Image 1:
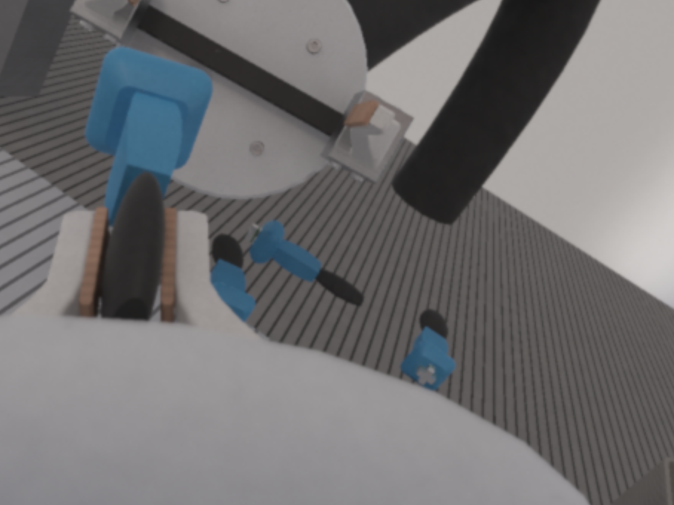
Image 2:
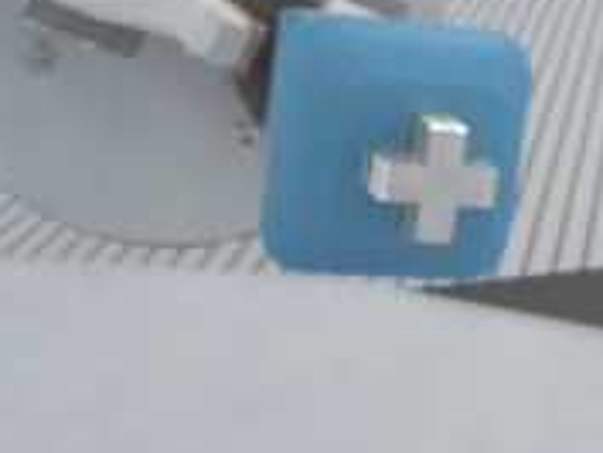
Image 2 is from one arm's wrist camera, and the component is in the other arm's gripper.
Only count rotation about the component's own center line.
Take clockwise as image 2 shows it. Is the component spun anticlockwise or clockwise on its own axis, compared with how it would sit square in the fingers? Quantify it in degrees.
Anticlockwise, 17 degrees

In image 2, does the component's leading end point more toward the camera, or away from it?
Toward

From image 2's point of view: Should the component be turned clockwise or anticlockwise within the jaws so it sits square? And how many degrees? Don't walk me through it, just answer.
Clockwise, 17 degrees

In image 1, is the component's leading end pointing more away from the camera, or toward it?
Away

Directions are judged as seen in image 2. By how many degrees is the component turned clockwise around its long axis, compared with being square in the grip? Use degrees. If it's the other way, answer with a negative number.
-17

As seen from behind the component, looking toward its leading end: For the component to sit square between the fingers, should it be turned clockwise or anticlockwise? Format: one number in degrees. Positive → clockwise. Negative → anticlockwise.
-17
